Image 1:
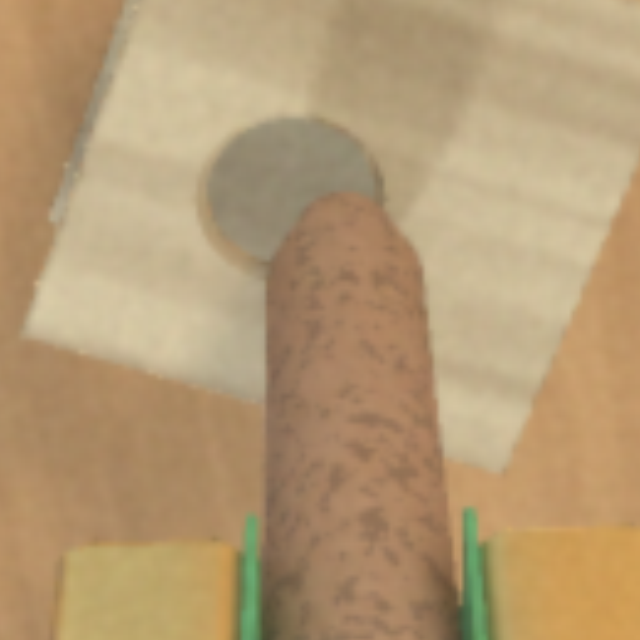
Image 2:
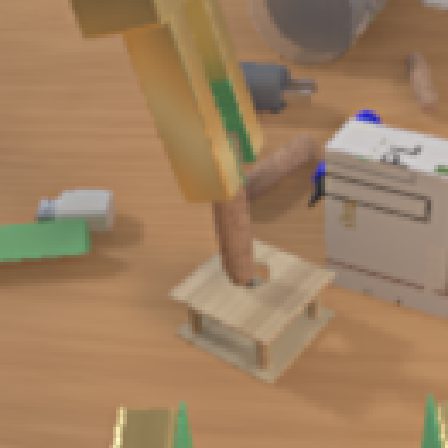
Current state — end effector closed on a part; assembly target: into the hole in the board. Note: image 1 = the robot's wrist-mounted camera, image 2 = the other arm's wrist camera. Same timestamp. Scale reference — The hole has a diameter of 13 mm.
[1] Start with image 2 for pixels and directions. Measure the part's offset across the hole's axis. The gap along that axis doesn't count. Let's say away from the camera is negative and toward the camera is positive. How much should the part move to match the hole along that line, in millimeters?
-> -2.7 mm
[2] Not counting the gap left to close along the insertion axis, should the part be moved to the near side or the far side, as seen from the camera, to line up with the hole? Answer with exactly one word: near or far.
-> far
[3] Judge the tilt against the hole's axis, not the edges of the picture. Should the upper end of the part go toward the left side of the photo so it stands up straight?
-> No
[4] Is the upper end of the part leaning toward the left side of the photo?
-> Yes
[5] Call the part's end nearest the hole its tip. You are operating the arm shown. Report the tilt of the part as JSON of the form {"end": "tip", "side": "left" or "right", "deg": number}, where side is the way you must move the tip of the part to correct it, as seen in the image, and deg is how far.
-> {"end": "tip", "side": "left", "deg": 3}
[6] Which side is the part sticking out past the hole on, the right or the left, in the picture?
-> left
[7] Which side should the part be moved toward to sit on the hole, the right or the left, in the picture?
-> right
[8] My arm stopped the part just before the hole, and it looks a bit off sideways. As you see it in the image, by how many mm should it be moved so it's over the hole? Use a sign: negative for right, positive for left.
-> -4.1 mm
